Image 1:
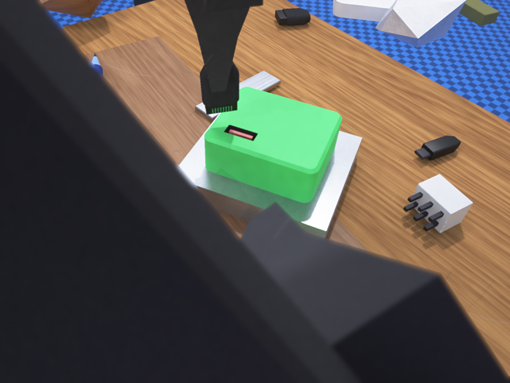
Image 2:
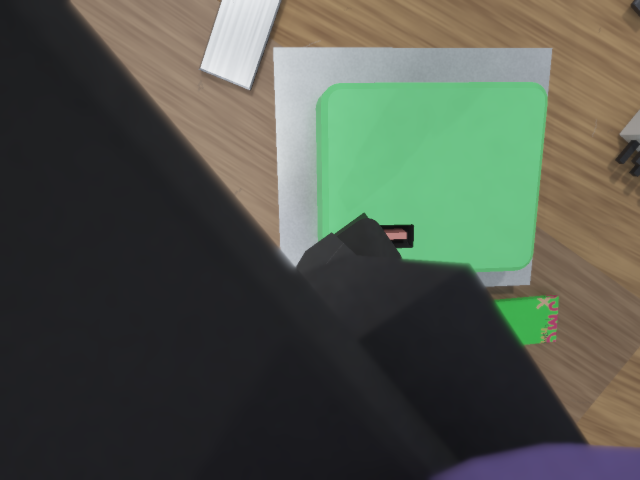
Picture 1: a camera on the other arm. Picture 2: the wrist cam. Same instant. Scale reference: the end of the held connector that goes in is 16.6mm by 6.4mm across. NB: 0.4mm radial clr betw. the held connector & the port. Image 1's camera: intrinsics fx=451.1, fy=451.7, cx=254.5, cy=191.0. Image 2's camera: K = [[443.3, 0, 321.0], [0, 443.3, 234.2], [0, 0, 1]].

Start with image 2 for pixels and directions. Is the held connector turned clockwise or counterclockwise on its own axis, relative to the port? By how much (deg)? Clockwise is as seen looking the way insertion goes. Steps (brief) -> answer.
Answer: Across its tip, its midline runs from [320, 257] to [370, 220]
Matched to the port, that would run from [314, 240] to [376, 238]
So it's rolled about 36° counterclockwise
So: 36° counterclockwise
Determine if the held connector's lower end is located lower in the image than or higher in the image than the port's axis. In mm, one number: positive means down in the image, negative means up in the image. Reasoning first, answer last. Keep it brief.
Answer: Tip at [345, 239], port at [384, 236]
Gap along the axis ≈ 10.1 mm
Pushed straight in, it lands at [340, 231]
Its miss has a component of 6.6 px up in the image
Scale that way ≈ 3.37 px/mm
Offset = 6.6 / 3.37 = 2.0 mm
So: -2.0
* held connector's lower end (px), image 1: [221, 108]
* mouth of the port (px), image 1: [241, 132]
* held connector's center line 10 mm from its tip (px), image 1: [220, 94]
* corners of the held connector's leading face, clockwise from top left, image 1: [204, 106], [235, 102], [237, 110], [206, 115]
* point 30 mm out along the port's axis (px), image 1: [243, 85]
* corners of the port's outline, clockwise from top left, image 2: [355, 225], [414, 224], [413, 247], [355, 249]
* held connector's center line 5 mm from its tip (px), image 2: [348, 245]
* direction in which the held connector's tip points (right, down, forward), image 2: [-0.10, -0.34, 0.94]
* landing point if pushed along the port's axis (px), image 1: [221, 123]
